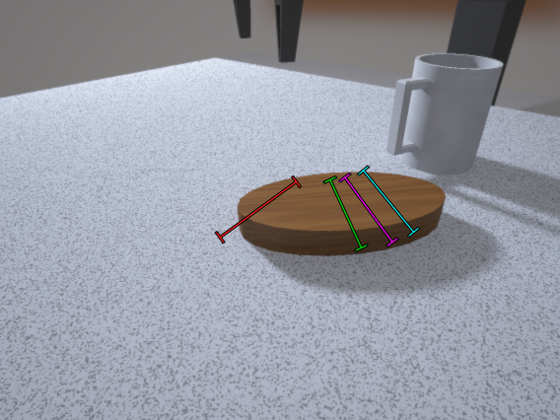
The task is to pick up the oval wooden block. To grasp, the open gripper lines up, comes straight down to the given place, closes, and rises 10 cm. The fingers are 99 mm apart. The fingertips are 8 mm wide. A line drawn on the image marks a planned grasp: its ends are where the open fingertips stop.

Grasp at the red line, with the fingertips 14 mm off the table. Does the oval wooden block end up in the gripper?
No
